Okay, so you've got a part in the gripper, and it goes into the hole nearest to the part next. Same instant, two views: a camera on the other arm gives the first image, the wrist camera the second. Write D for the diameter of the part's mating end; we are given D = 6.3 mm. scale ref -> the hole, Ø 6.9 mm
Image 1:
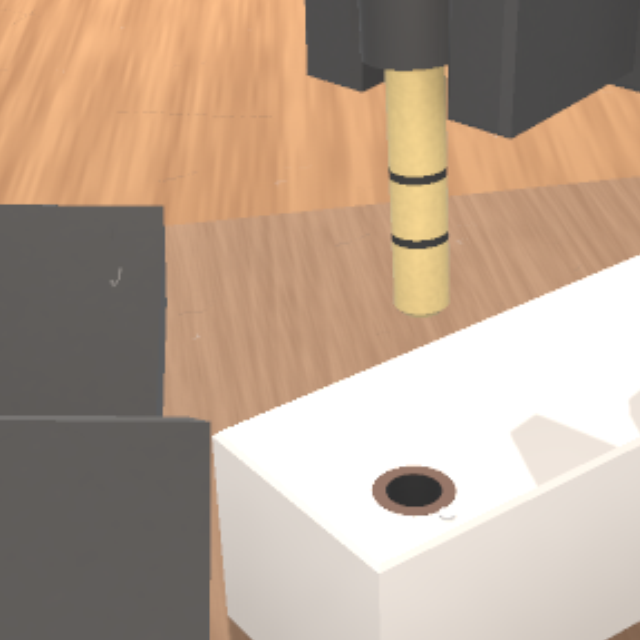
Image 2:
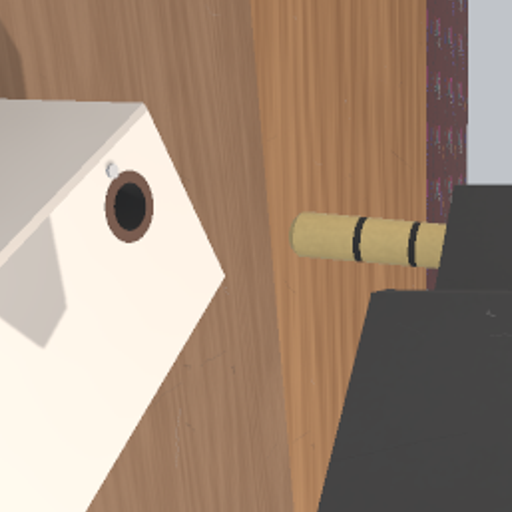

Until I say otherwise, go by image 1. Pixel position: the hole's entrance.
(414, 490)
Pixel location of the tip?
(422, 309)
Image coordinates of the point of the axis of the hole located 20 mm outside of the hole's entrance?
(414, 351)
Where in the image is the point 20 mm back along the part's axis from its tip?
(417, 144)
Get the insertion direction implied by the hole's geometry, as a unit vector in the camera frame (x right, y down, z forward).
[0.08, 0.83, 0.55]
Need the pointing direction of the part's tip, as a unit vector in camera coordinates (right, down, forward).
[0.10, 0.86, 0.50]
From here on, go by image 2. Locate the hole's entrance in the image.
(130, 206)
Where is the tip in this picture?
(295, 233)
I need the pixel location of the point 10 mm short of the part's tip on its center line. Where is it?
(367, 239)
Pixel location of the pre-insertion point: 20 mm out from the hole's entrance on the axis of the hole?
(271, 210)
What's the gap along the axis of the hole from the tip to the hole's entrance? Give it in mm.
23.8 mm
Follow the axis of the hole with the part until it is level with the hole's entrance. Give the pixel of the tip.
(126, 228)
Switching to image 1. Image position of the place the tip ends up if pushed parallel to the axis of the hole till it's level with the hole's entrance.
(421, 475)
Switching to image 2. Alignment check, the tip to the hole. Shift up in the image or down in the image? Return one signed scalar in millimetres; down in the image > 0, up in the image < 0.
-3.1
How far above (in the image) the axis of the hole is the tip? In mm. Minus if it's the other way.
-3.1
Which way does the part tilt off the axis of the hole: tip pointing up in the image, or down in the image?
up
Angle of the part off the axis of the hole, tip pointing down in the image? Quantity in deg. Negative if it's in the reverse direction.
-3
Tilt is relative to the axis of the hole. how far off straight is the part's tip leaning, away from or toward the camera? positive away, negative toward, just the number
-2°
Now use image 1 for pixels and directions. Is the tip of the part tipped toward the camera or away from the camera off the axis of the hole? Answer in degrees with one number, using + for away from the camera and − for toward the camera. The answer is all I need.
-4
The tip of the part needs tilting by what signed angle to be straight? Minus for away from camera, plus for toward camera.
-4°
